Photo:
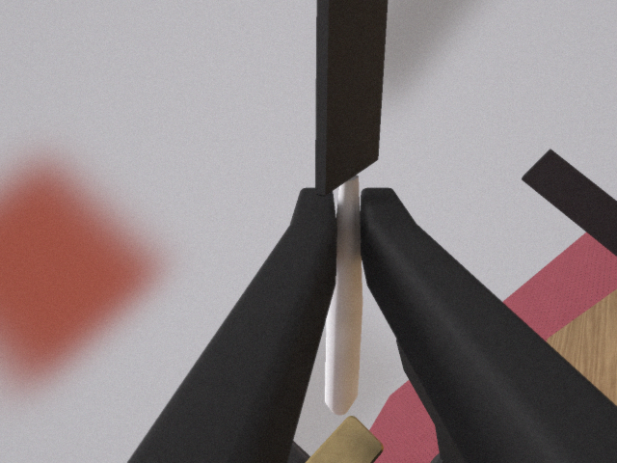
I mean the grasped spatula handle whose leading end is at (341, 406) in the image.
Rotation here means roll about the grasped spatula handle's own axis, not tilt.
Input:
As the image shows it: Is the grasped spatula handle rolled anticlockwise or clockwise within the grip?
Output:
Clockwise
